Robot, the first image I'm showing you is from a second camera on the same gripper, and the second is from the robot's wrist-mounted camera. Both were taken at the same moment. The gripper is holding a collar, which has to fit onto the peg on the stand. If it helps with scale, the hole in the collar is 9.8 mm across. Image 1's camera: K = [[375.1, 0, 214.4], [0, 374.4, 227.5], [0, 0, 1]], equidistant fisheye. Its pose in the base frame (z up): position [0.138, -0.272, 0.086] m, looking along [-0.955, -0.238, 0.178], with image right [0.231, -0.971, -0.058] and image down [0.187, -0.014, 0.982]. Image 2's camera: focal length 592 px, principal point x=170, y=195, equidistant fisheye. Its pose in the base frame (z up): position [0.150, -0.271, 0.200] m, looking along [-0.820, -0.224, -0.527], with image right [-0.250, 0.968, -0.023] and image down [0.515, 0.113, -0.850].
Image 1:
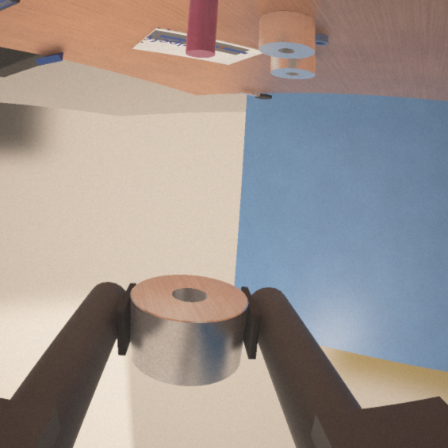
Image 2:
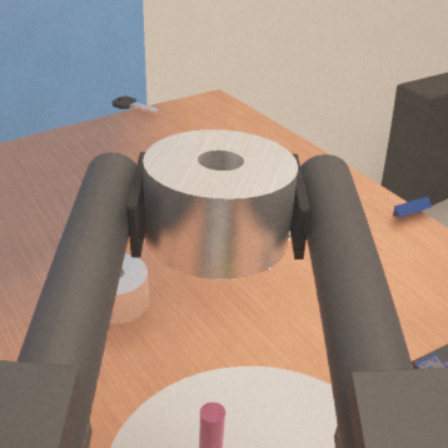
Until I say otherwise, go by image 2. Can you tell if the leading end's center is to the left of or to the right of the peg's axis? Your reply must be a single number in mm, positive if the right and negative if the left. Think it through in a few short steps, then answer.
Leading end at x=216, y=236, peg at x=212, y=412
Gap along the axis ≈ 64.6 mm
Pushed straight on, it lands at x=210, y=413
Its miss has a component of 2.1 px to the left
Scale that way ≈ 3.38 px/mm
Offset = 2.1 / 3.38 = 0.6 mm
Answer: -0.6

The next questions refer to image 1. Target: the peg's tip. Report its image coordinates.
x=200, y=54

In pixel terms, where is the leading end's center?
x=189, y=294

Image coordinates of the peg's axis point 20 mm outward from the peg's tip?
x=195, y=128

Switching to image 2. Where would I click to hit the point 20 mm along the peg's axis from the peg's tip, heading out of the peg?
x=214, y=367

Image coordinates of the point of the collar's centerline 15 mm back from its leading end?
x=219, y=177

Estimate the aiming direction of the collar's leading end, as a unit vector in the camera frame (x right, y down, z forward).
[-0.01, 0.87, 0.49]

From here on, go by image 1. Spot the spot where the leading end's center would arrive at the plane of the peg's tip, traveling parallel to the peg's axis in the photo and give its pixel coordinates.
x=202, y=53
